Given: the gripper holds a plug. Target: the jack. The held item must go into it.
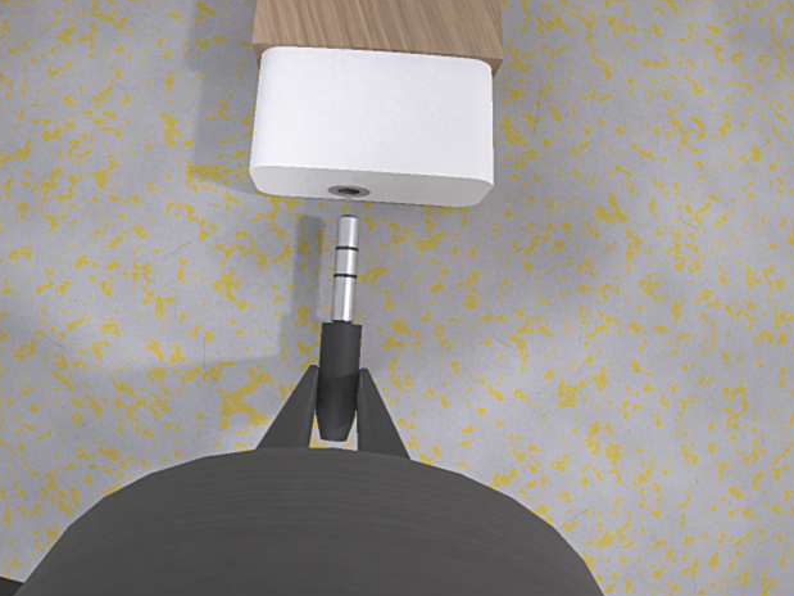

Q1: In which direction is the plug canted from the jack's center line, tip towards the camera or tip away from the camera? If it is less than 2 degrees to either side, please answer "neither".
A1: neither
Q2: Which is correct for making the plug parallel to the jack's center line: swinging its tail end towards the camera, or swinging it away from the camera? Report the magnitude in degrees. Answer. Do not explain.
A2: 0 degrees
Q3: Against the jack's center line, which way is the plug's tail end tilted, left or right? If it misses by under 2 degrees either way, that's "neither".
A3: neither
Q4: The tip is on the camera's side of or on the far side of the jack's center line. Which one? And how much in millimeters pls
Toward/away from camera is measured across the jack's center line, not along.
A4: Camera's side, 1.7 mm
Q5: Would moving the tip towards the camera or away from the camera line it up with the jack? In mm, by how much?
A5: Away, 1.7 mm
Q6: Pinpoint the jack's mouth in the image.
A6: (348, 191)
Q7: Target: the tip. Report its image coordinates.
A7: (349, 216)
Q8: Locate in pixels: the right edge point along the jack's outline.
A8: (360, 192)
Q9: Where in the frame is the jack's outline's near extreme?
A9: (349, 188)
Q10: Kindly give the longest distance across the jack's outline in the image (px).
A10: 23 px
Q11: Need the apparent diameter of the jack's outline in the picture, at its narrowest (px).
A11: 6 px
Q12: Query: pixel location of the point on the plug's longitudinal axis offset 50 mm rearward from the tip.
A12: (336, 397)
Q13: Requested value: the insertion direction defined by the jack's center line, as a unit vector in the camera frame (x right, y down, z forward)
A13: [0.07, -0.98, 0.16]
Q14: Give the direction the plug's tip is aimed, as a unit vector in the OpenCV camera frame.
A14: [0.07, -0.98, 0.16]
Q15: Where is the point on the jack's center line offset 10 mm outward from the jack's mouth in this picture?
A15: (346, 225)
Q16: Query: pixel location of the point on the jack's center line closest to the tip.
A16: (347, 217)
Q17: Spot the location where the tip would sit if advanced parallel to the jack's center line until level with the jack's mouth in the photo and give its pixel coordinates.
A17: (350, 189)
